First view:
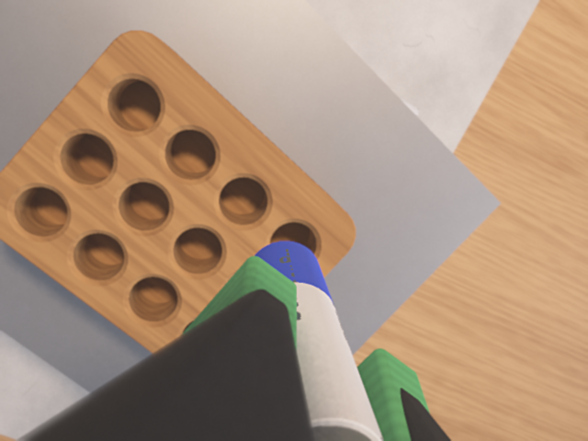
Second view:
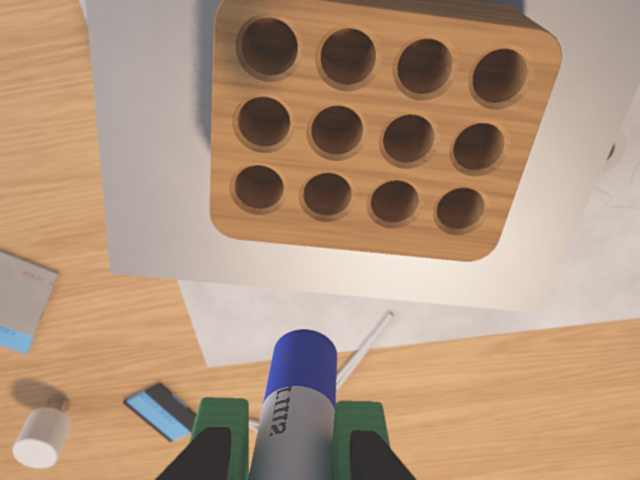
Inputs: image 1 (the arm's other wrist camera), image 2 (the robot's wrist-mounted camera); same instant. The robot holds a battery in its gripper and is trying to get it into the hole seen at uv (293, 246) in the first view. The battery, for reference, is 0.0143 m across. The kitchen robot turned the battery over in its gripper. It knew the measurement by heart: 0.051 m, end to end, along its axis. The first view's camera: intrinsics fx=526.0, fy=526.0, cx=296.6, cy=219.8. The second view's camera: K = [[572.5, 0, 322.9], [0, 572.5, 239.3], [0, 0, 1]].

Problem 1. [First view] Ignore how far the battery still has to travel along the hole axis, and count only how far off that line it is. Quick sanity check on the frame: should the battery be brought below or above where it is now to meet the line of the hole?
Below
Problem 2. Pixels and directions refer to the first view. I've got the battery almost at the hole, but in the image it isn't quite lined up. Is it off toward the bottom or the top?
top
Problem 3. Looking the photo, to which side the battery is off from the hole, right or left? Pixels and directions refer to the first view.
Left
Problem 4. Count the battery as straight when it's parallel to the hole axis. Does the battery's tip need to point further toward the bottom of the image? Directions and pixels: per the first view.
Yes
